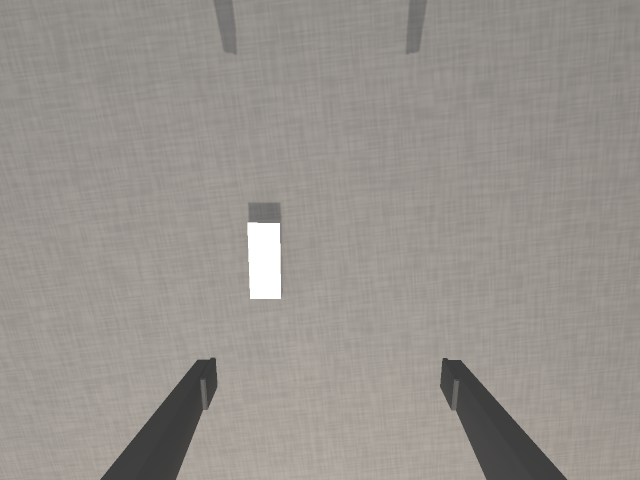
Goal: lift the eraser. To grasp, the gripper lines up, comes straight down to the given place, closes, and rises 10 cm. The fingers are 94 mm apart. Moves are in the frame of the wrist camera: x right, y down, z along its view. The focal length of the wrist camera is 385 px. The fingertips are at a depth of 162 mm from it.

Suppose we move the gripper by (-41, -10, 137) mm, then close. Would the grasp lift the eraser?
Yes
